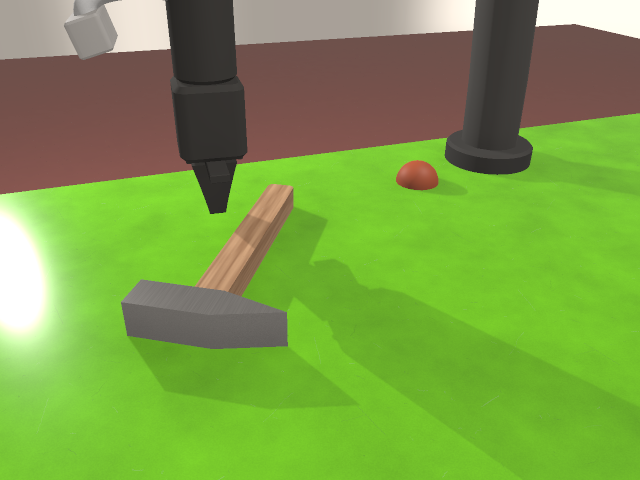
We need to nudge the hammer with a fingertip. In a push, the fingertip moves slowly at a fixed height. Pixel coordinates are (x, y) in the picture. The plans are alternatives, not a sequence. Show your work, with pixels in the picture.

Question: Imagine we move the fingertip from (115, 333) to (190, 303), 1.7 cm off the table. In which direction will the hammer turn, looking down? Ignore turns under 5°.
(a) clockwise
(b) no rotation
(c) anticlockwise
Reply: Center of mass: (201, 306)
Looking along the push, its line passes 0.1 cm left of the center of mass.
The fingertip meets that side 39° from head-on, so it slides along it, and the force ends up left of the center of mass.
That turns it clockwise.
Answer: a

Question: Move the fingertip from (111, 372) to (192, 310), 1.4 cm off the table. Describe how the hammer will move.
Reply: Center of mass: (201, 306)
The line of the push goes through the center of mass.
That leaves almost no lever to turn it.
Answer: It slides along with almost no turn.
